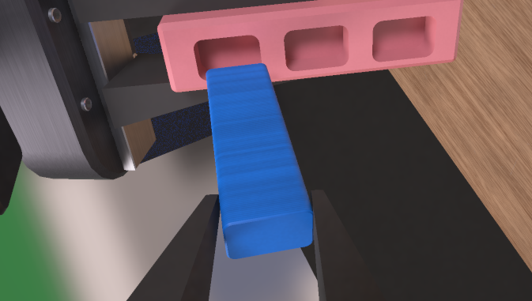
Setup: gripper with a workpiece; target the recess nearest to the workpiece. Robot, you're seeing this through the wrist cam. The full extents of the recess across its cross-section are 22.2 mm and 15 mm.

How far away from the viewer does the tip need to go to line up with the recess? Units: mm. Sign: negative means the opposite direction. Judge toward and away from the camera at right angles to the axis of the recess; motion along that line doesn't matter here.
-4.2

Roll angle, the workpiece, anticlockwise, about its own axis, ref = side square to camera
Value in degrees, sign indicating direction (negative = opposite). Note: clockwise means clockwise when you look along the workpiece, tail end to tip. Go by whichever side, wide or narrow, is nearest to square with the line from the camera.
-5

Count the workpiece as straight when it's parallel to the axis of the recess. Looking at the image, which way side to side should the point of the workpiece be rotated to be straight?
Right

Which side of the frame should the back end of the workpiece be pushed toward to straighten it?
Left

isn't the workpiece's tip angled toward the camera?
yes

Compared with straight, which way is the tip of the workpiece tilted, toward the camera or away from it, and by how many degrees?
Toward the camera, 6°

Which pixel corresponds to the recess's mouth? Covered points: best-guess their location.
(228, 58)

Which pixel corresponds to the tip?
(237, 81)

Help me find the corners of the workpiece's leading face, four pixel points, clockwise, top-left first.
(206, 69), (265, 63), (266, 92), (211, 100)

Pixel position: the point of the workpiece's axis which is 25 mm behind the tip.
(247, 128)

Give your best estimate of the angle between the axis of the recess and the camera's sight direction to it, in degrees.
22

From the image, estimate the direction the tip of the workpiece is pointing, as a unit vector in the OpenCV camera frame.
[-0.20, -0.60, 0.78]

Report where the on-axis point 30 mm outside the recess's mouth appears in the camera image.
(225, 98)

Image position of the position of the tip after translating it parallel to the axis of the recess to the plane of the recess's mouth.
(238, 70)

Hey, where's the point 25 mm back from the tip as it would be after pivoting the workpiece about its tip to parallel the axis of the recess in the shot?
(236, 119)
